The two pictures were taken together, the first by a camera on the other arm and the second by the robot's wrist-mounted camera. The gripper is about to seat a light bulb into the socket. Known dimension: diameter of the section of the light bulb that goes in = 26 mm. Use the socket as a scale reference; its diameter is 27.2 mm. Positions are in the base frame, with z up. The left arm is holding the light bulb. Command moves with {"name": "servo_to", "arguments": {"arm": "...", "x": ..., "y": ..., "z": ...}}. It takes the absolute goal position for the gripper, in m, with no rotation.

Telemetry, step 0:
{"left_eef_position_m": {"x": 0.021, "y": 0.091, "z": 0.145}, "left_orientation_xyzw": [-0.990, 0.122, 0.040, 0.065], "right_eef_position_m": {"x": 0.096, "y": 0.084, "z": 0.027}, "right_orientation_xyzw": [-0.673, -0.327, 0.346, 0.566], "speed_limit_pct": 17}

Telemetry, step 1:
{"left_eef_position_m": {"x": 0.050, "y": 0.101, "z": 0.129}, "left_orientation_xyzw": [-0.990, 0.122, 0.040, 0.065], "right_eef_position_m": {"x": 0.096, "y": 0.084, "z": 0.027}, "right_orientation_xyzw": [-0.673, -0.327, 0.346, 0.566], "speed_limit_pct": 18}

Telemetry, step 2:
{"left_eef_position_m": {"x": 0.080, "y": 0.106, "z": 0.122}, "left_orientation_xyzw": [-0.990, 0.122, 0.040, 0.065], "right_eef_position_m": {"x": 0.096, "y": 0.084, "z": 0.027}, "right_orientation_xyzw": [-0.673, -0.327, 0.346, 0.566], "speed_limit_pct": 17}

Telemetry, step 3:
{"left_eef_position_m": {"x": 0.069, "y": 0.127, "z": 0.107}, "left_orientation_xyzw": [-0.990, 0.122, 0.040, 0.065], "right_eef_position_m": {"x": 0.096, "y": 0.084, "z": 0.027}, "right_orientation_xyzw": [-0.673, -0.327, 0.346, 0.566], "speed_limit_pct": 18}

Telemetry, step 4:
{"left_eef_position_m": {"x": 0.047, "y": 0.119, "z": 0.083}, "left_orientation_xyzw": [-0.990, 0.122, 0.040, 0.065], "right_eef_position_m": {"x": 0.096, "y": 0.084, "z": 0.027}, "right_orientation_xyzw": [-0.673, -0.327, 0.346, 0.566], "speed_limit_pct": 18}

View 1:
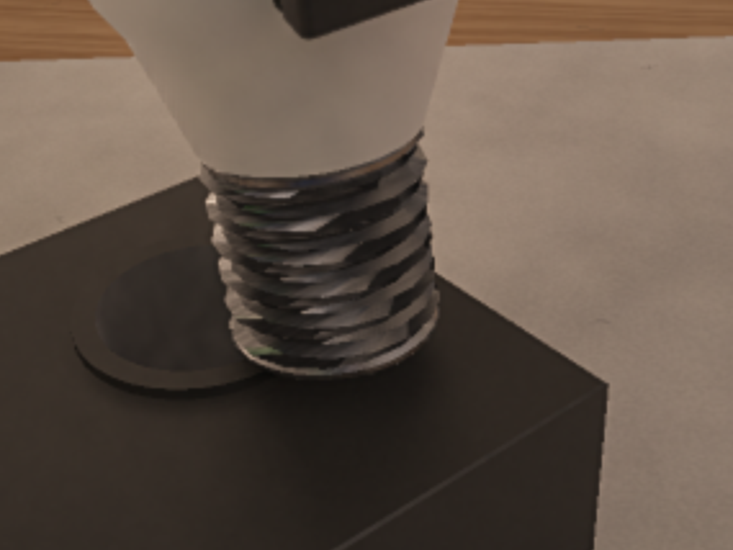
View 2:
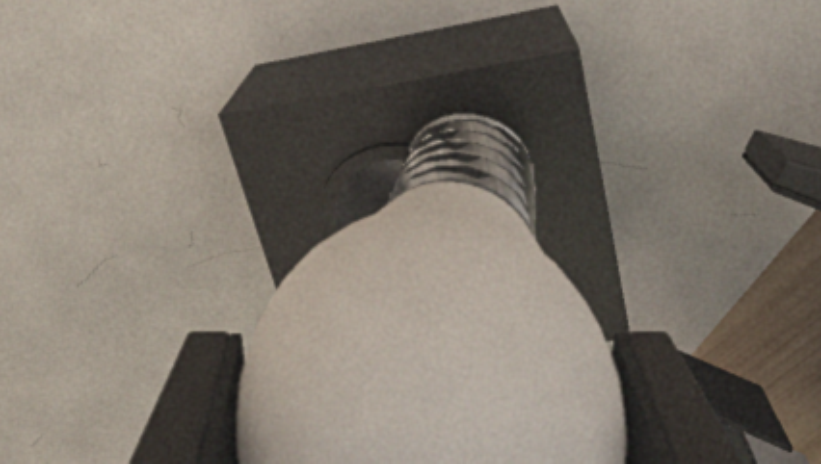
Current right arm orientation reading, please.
[-0.673, -0.327, 0.346, 0.566]
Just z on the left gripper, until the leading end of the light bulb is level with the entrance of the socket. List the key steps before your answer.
Now at {"x": 0.047, "y": 0.119, "z": 0.083}
Move by {"x": 0.000, "y": 0.000, "z": -0.002}
x: 0.047 + 0.000 = 0.047
y: 0.119 + 0.000 = 0.119
z: 0.083 - 0.002 = 0.081
Final answer: {"name": "servo_to", "arguments": {"arm": "left", "x": 0.047, "y": 0.119, "z": 0.081}}
